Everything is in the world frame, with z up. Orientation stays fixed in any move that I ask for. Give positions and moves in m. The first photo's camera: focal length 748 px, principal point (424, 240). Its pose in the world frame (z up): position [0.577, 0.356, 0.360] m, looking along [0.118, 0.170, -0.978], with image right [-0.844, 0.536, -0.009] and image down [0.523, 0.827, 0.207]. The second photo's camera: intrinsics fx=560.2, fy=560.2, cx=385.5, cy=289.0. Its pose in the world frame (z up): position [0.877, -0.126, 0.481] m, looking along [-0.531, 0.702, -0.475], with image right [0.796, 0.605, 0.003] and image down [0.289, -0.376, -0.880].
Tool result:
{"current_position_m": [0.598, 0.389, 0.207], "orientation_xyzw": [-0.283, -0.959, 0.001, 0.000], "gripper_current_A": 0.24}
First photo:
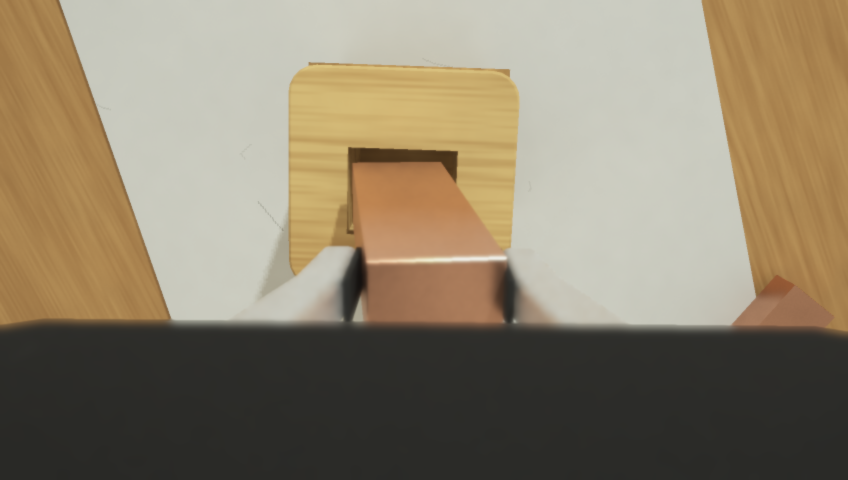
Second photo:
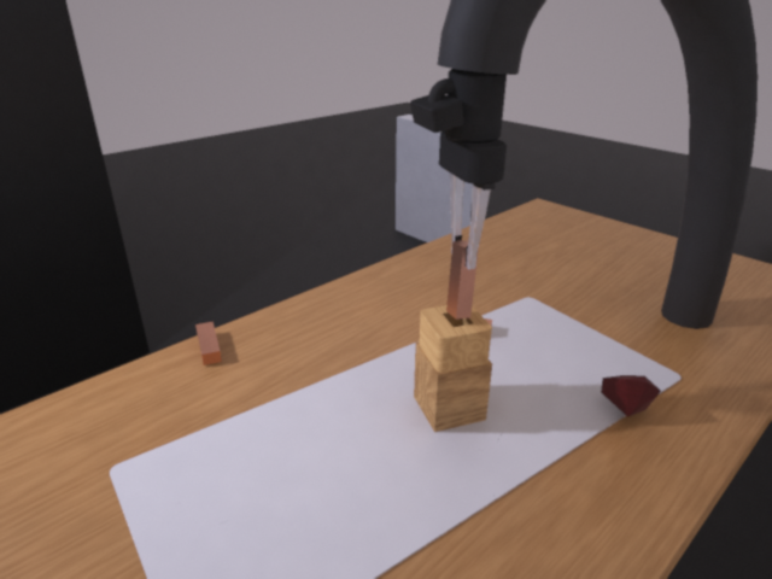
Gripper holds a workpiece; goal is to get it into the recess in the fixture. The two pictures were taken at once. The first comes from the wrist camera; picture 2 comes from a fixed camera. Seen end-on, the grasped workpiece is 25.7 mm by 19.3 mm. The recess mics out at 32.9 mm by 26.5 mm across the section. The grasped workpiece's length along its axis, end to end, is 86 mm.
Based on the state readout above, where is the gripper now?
[0.598, 0.389, 0.207]
